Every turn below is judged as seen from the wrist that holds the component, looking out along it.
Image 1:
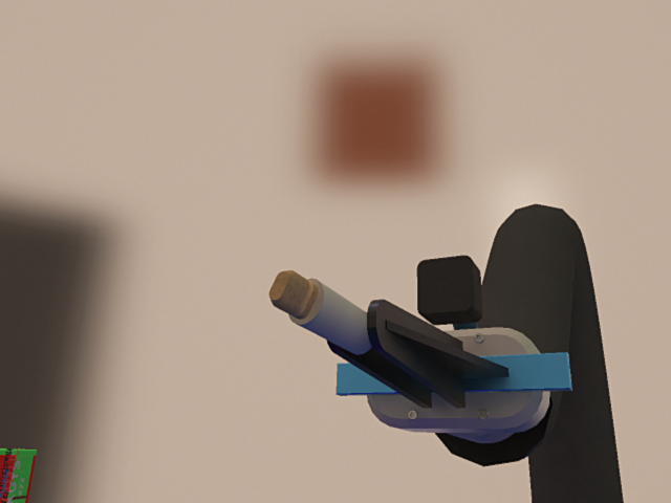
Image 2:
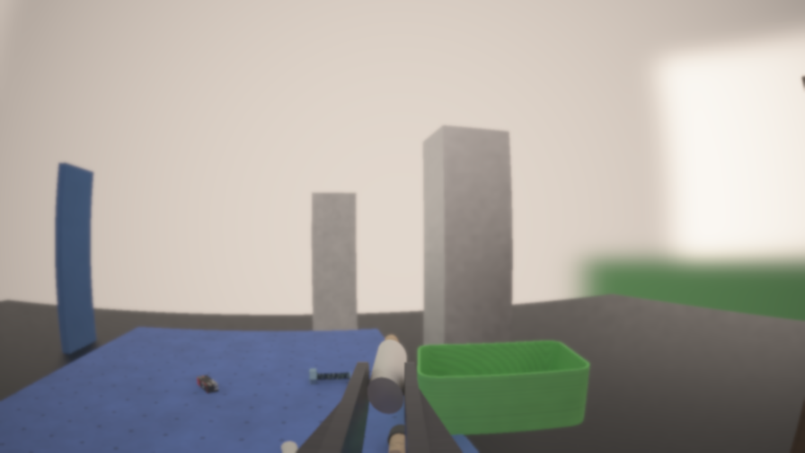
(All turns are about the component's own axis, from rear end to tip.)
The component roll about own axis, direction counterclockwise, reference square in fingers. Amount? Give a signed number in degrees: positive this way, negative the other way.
24
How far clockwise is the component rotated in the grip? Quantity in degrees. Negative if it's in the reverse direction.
-24
